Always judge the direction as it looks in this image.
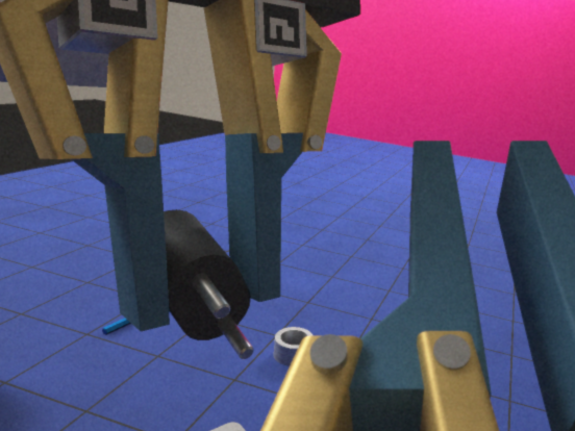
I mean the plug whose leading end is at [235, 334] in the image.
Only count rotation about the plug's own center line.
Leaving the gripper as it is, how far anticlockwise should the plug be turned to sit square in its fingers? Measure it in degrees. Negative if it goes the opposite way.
-28
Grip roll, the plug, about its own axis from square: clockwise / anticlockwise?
anticlockwise
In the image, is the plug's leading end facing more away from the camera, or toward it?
toward
